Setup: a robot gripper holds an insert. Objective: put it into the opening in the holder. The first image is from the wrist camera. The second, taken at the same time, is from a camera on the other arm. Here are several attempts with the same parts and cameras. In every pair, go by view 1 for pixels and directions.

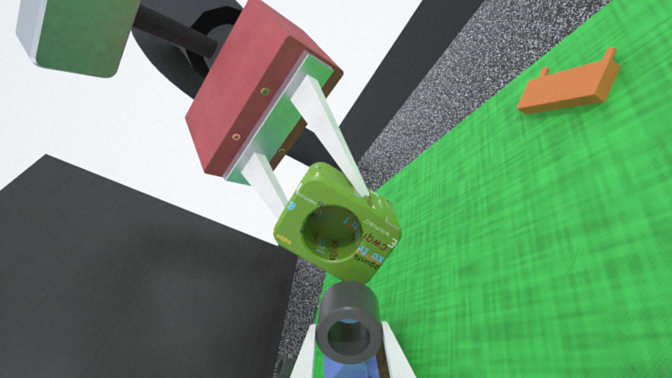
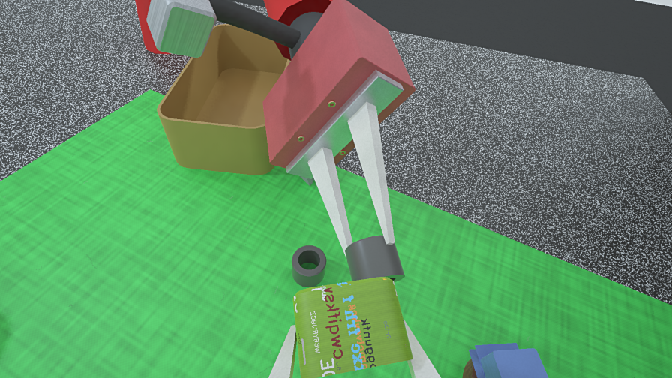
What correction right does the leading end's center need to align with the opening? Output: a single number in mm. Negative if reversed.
-9.8
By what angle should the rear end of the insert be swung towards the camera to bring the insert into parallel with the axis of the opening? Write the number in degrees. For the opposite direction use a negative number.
-3
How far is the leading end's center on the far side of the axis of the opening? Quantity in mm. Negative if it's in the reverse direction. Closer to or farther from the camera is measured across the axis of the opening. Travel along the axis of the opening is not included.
31.8
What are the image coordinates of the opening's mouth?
(332, 234)
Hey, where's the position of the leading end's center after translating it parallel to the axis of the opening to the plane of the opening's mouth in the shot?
(349, 296)

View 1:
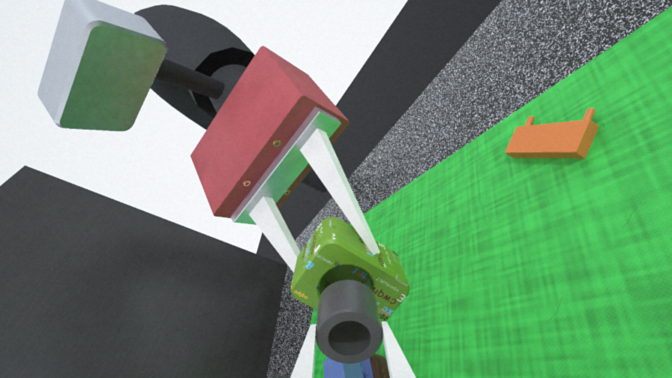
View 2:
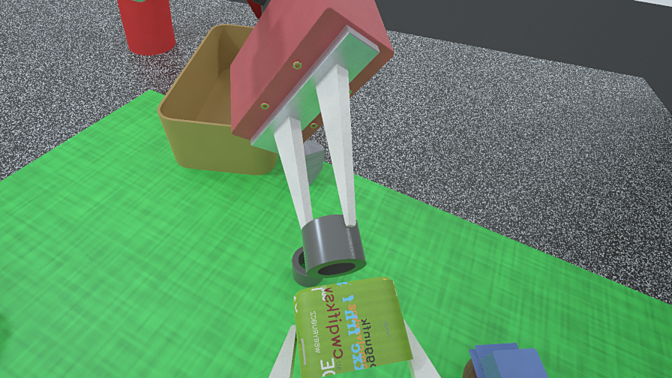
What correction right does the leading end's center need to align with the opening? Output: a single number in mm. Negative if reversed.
0.0
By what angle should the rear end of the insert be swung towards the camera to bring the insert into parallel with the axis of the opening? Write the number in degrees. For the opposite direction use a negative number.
0
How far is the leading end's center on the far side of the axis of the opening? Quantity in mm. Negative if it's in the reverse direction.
0.0
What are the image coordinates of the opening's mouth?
(346, 290)
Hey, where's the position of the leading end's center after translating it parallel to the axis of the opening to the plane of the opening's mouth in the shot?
(346, 290)

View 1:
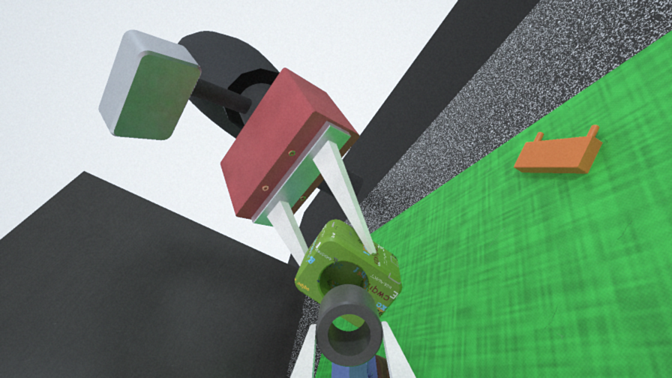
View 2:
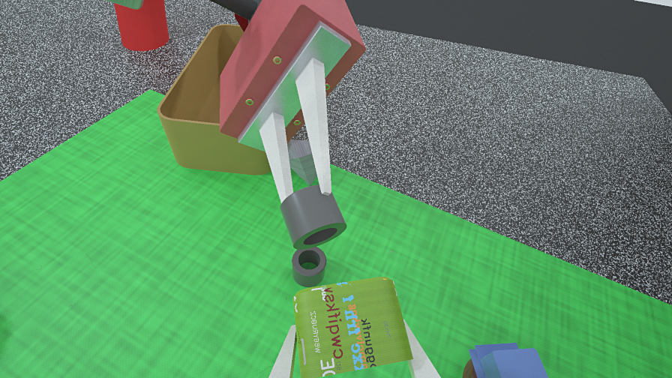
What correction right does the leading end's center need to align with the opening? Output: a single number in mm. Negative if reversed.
-3.7
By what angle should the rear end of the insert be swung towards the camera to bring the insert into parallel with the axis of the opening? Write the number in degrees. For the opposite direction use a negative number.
-13
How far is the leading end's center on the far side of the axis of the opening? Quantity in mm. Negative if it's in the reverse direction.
-3.3
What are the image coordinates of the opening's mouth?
(343, 285)
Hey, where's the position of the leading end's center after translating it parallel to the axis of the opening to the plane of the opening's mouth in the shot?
(351, 280)
